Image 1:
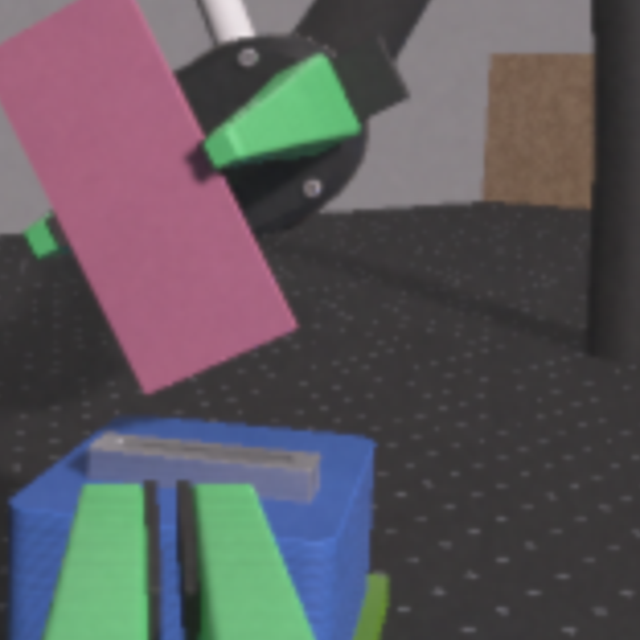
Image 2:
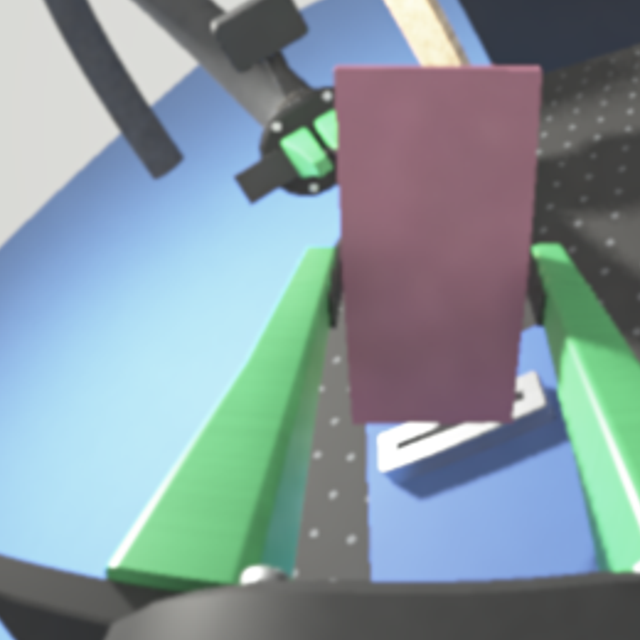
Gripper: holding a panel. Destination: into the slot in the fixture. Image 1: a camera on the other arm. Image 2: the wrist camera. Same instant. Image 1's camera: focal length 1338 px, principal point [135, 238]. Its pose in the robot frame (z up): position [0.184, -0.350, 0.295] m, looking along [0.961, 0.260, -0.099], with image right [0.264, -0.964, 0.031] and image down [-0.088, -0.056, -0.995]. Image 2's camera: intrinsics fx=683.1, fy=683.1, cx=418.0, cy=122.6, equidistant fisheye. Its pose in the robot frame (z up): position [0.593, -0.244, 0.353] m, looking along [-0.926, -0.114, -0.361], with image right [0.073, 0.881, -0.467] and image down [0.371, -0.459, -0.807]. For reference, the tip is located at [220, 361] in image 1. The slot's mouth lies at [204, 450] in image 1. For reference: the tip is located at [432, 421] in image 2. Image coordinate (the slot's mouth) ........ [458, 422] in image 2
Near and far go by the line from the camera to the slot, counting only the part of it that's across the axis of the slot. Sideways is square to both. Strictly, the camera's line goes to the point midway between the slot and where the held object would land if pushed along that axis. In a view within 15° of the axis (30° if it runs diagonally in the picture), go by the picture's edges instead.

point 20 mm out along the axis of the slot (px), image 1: [207, 359]
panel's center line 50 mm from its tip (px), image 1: [121, 163]
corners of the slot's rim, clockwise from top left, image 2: [394, 442], [522, 389], [525, 398], [395, 452]
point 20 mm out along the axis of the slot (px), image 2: [423, 378]
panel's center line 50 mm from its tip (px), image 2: [435, 242]
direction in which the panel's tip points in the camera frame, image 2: [0.00, 0.95, 0.31]
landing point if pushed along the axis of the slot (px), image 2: [463, 458]
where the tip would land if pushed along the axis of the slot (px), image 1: [217, 436]
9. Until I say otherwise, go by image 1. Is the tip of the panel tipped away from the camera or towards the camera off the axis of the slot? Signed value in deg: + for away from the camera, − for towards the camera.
-2
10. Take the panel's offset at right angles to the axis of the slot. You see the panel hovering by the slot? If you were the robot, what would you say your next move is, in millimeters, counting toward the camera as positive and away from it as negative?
+13 mm
